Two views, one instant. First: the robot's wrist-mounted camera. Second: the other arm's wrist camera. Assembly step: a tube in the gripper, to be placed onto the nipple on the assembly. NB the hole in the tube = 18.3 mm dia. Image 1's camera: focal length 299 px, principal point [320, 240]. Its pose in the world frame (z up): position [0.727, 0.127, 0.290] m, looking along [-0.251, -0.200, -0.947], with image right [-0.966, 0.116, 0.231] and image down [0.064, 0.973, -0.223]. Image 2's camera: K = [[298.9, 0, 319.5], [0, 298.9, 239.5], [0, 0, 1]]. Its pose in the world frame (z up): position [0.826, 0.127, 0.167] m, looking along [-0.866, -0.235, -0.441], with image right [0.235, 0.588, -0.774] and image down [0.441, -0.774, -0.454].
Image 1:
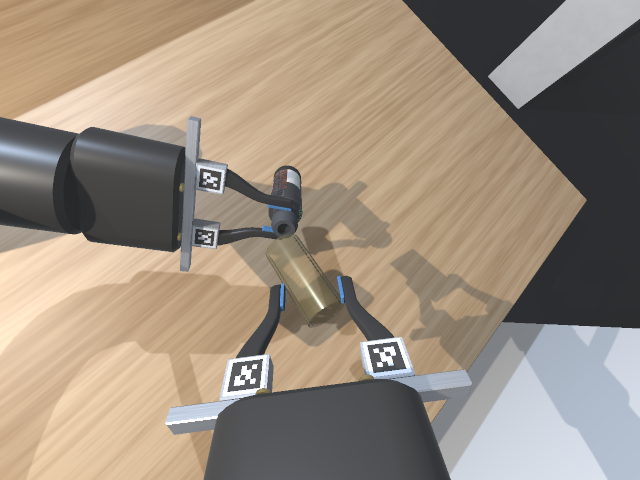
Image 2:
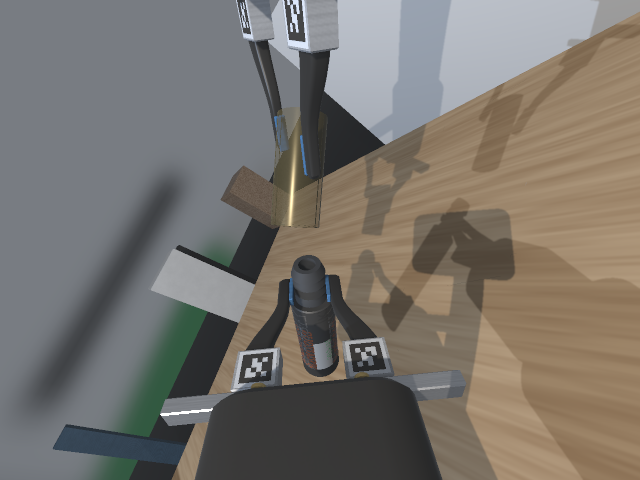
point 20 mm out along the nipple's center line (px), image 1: [283, 246]

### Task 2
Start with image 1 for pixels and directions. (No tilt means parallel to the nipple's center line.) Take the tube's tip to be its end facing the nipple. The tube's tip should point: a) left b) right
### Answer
b
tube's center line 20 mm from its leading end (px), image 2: [298, 180]
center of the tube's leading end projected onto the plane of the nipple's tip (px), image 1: [283, 225]
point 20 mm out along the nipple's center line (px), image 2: [302, 232]

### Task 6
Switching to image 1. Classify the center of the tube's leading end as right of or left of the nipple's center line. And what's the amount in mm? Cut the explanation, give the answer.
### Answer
0.4 mm left
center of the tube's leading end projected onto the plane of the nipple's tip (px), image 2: [301, 265]

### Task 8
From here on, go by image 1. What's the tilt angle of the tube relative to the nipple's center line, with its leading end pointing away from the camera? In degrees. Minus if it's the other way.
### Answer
-18
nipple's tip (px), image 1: [284, 229]
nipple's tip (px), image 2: [306, 264]
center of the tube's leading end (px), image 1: [282, 247]

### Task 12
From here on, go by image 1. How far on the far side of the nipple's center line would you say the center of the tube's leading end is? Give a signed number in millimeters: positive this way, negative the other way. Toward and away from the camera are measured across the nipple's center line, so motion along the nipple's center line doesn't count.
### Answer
-2.8
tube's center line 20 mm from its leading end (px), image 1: [299, 272]
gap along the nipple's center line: 24.8 mm
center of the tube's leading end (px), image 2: [295, 225]

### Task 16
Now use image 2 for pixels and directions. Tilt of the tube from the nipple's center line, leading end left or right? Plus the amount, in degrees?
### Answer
13° left
